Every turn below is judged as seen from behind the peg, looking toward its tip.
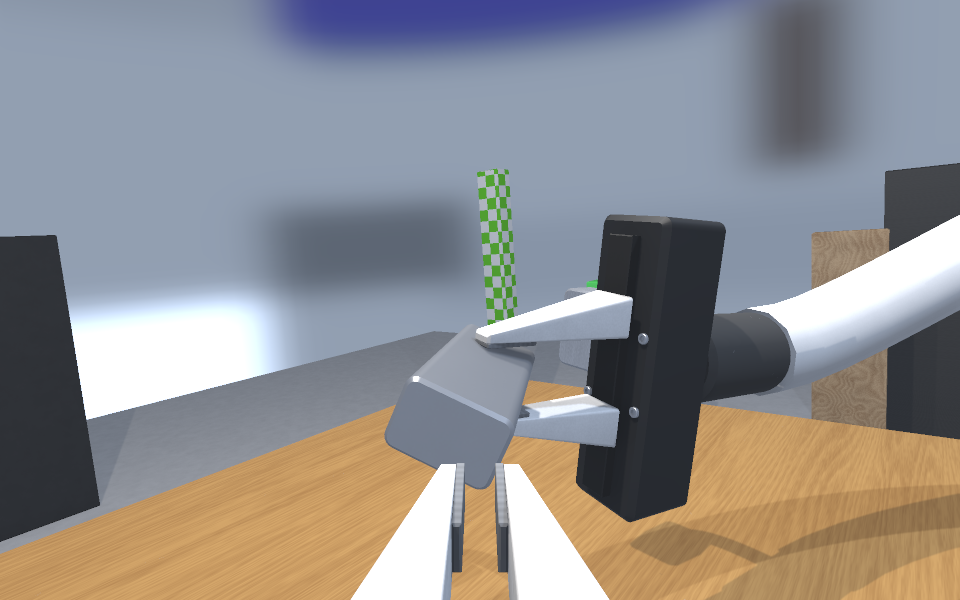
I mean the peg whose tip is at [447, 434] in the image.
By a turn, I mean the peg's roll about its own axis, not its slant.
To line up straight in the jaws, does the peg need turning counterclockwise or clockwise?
Clockwise
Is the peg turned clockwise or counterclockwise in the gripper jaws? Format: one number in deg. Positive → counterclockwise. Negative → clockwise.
19
